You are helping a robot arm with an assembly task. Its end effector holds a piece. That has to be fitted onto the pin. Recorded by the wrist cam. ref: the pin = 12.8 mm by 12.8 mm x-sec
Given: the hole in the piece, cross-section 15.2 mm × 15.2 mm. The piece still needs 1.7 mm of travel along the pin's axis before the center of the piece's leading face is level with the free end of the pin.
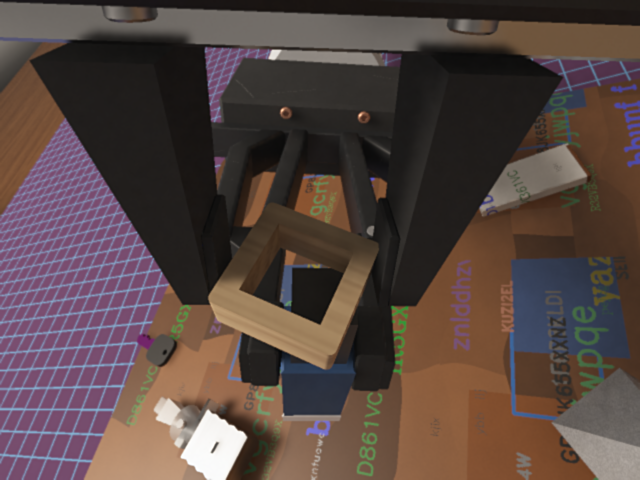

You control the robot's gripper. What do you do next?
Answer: Swing the piece's back end 4.4° further from the camera, pivoting on its leading end. Twist it 24.3° anticlockwise, as seen from its back end. Shift the piece 5.1 mm to the right. Then guide it straight on.

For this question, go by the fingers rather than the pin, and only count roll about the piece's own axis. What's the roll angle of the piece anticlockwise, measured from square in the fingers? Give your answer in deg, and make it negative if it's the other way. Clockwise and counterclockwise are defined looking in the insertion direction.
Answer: -24.3

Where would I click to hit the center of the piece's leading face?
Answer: (297, 292)

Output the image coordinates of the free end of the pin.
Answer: (323, 295)

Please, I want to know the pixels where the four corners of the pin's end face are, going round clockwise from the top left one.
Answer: (292, 267), (353, 268), (358, 325), (290, 324)

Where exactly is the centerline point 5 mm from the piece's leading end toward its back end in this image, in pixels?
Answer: (298, 280)

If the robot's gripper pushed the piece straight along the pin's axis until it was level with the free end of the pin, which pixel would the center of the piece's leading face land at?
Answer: (297, 296)

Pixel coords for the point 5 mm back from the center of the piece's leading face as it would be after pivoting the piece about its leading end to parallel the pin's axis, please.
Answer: (298, 278)

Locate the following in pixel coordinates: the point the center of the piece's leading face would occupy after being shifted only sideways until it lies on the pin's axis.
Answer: (324, 290)
